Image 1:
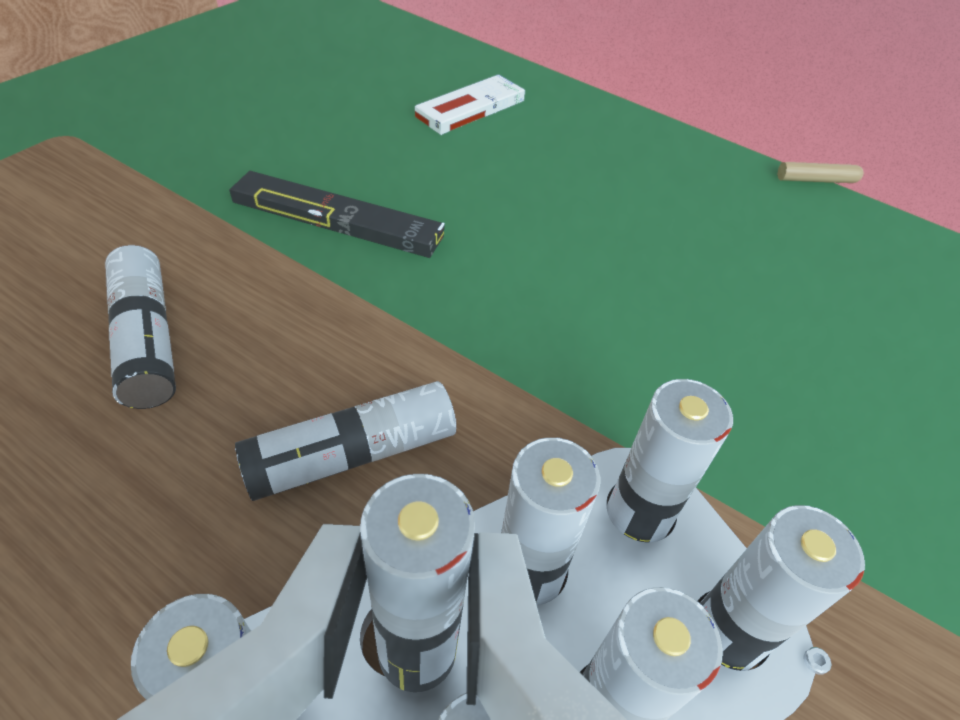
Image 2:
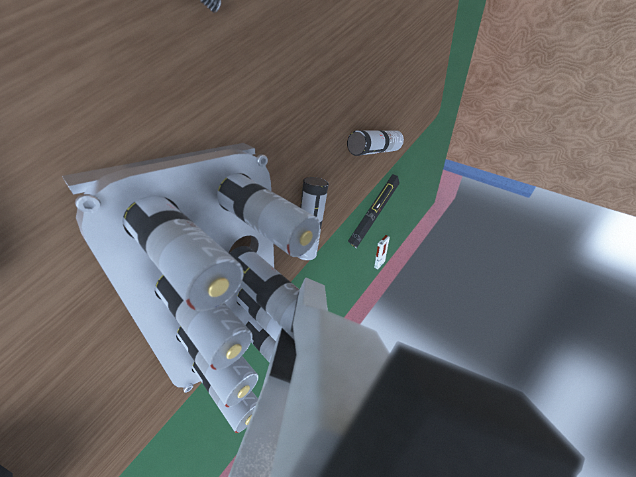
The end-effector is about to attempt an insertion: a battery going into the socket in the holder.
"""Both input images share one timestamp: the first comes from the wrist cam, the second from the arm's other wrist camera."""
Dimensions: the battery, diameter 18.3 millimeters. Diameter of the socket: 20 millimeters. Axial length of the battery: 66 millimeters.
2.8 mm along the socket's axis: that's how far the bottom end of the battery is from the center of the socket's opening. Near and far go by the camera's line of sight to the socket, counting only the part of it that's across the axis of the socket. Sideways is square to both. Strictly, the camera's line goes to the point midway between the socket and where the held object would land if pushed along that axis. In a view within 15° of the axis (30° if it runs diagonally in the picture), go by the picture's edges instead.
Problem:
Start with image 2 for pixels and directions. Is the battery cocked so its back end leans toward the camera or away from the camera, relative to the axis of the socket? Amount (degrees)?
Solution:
Away, 1°
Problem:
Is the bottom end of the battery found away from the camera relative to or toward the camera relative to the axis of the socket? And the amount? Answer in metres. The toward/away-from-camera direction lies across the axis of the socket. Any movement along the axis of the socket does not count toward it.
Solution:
Toward, 0.0015 m
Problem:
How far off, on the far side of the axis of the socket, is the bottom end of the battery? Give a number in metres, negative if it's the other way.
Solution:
-0.0015
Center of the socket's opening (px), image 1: [401, 634]
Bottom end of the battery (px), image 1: [417, 650]
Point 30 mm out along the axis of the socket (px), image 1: [396, 587]
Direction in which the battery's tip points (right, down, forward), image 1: [-0.07, 0.65, 0.75]
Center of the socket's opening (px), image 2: [244, 250]
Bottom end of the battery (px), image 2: [238, 259]
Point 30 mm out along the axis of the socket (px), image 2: [277, 278]
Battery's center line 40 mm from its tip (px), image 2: [285, 302]
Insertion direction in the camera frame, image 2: [-0.74, -0.46, 0.49]
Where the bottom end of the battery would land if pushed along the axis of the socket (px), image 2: [235, 257]
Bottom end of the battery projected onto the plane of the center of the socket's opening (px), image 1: [417, 654]
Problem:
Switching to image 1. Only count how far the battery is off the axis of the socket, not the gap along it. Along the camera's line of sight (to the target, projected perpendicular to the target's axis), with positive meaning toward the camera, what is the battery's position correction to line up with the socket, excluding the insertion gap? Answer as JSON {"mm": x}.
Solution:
{"mm": -5.0}
